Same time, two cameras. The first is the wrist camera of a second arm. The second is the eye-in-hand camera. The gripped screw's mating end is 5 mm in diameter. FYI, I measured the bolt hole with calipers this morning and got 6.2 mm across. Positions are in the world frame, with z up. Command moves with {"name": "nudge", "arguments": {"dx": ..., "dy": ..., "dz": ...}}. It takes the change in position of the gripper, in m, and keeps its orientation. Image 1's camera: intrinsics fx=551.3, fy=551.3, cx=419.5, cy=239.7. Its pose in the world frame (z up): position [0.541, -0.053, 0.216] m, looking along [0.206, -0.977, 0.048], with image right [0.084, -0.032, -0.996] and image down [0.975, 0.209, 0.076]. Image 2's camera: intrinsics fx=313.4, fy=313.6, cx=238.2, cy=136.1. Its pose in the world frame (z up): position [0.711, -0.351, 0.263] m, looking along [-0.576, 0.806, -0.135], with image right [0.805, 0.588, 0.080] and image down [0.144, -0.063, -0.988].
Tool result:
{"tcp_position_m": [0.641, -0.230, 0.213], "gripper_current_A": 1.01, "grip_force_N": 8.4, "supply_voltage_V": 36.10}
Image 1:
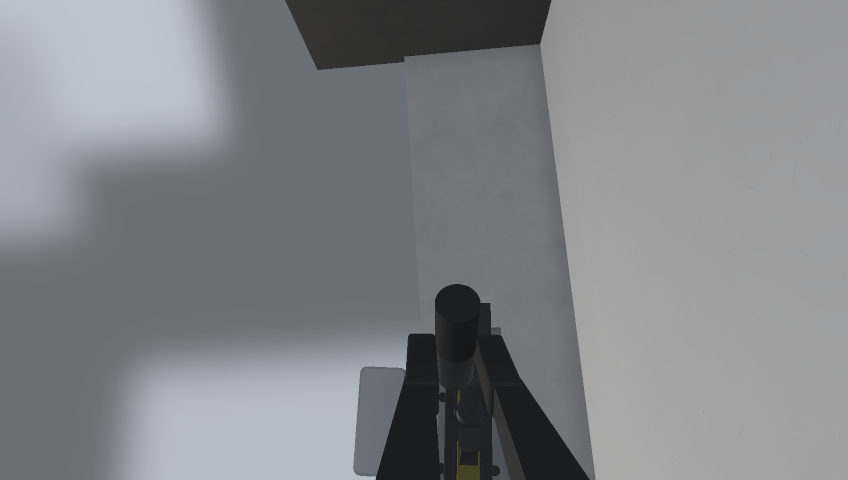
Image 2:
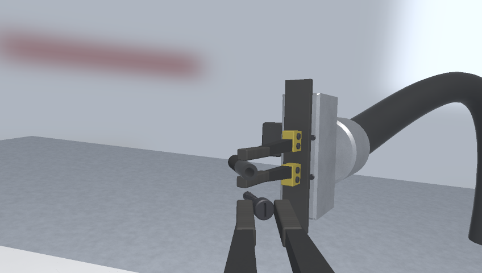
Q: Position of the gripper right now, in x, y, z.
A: [0.641, -0.230, 0.213]

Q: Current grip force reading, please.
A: 8.4 N

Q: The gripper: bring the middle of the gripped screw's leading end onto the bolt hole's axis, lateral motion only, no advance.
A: {"name": "nudge", "arguments": {"dx": 0.004, "dy": 0.006, "dz": 0.008}}
